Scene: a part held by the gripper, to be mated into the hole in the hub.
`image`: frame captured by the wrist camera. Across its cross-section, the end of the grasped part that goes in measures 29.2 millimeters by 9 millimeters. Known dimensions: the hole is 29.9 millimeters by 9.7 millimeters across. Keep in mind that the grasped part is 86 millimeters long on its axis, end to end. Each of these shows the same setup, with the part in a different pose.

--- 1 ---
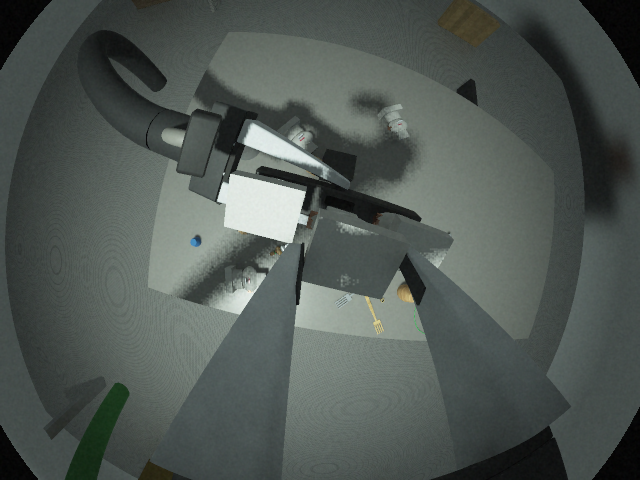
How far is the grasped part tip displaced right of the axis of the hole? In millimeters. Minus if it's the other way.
-1.5
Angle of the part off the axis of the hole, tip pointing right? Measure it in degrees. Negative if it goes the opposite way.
-1
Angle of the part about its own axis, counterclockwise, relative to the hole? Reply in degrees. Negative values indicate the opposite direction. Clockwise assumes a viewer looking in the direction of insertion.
-1
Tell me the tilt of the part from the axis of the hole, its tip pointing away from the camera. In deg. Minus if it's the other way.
2
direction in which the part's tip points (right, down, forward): [0.01, -0.46, 0.89]
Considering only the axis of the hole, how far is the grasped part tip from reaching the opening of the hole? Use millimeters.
Unclear at this size: about 14 to 37 mm. A closer look would help.

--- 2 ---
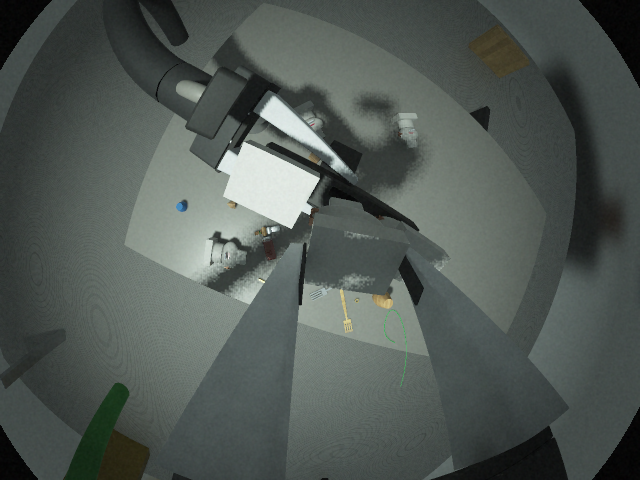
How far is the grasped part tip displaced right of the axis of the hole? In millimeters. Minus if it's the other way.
0.0
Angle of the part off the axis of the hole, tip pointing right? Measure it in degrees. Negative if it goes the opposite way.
2
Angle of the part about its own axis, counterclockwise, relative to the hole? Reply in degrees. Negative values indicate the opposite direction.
18
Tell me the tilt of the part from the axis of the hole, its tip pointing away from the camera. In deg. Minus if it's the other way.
-2
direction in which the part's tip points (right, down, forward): [0.05, -0.57, 0.82]
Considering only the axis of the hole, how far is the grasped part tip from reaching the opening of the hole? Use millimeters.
Unclear at this size: about 10 to 32 mm. A closer look would help.
